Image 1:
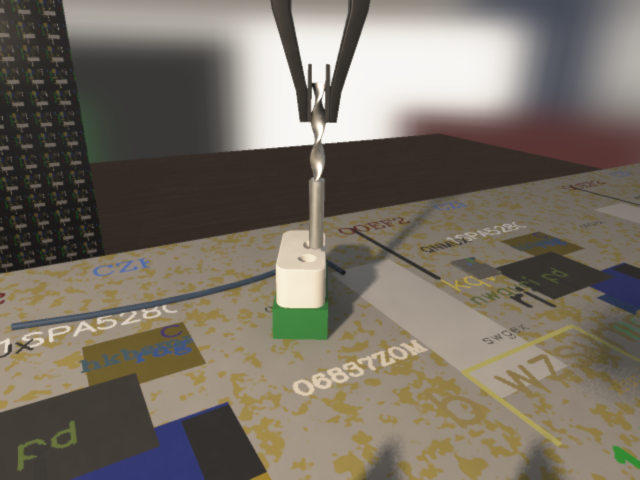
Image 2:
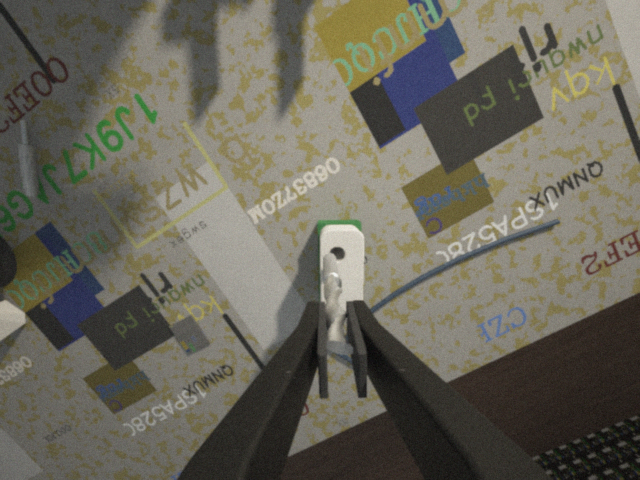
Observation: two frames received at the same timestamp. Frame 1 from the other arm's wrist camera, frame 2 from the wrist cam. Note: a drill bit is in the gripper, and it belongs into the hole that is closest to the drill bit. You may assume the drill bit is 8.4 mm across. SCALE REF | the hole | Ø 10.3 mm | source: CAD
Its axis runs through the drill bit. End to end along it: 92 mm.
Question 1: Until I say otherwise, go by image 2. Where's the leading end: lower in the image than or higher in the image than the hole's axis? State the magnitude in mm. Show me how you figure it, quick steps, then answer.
Leading end at [329, 259], hole at [337, 254]
Gap along the axis ≈ 6.6 mm
Pushed straight in, it lands at [329, 256]
Its miss has a component of 2.1 px toward the bottom of the picture
Scale that way ≈ 1.47 px/mm
Offset = 2.1 / 1.47 = 1.4 mm
=> 1.4 mm lower

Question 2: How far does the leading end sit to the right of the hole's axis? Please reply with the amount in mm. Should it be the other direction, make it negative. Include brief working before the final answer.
Leading end at [329, 259], hole at [337, 254]
Gap along the axis ≈ 6.6 mm
Pushed straight in, it lands at [329, 256]
Its miss has a component of 7.9 px to the left
Scale that way ≈ 1.52 px/mm
Offset = 7.9 / 1.52 = 5.2 mm
=> -5.2
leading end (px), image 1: [316, 247]
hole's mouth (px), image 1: [307, 258]
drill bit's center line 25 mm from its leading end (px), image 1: [316, 207]
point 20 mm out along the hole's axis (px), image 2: [339, 262]
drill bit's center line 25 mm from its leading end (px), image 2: [330, 271]
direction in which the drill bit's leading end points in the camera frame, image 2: [0.04, -0.20, 0.98]
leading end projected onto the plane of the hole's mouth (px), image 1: [315, 257]
